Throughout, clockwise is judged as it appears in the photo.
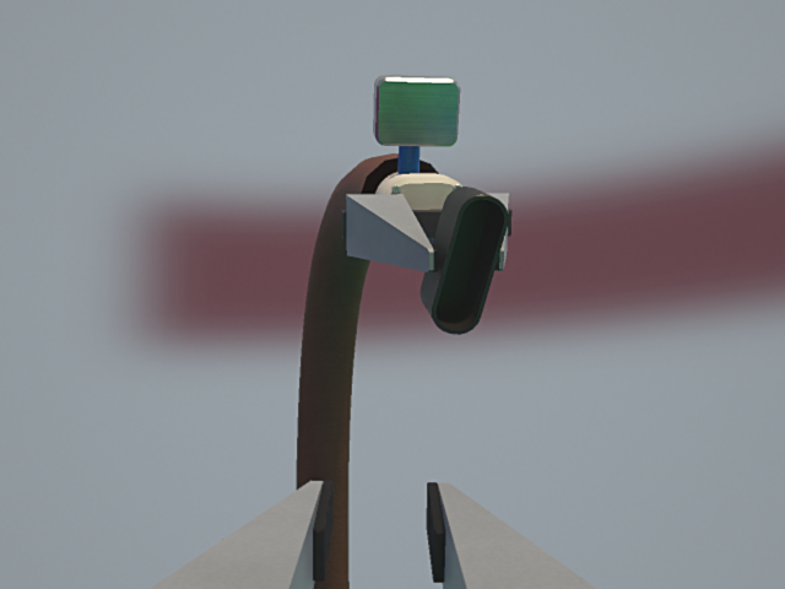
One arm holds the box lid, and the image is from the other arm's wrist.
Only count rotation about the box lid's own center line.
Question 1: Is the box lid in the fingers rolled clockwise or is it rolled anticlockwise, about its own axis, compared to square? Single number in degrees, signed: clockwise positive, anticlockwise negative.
14.7
